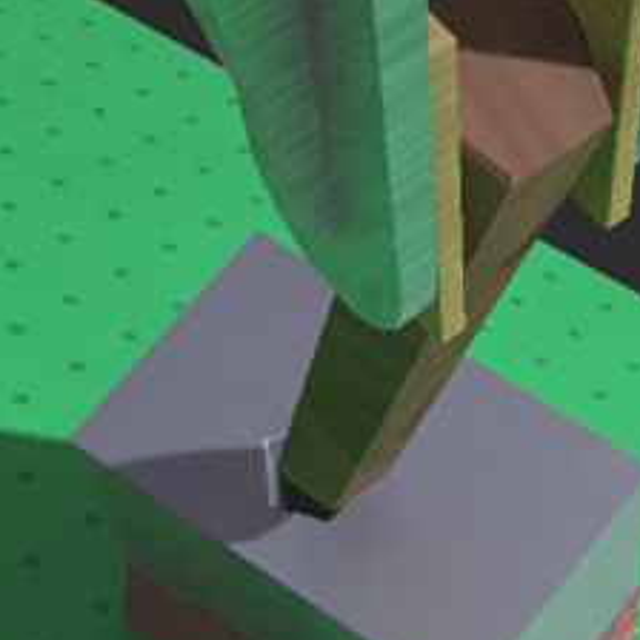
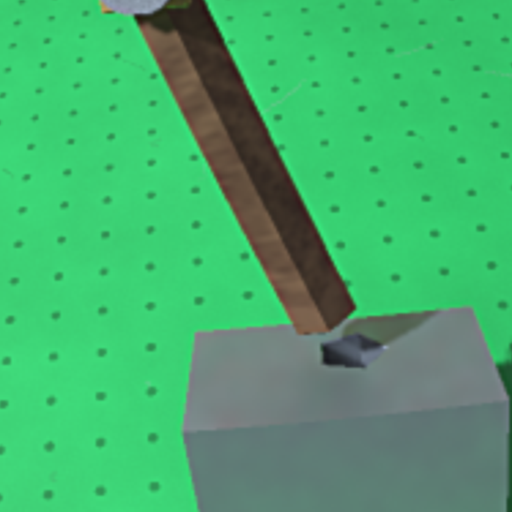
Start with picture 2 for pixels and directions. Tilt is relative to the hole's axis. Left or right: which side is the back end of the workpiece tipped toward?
Left

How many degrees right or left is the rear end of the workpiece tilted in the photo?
20° left.

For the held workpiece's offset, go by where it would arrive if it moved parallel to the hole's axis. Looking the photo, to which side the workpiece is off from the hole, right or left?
Left

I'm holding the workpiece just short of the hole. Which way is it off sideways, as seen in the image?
Left.

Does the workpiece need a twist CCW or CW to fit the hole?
It needs a 15° twist CCW.

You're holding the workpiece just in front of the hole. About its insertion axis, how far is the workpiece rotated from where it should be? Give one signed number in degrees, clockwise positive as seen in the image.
+15°

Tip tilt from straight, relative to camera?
3° toward the camera.

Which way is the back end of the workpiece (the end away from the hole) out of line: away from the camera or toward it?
Away from the camera
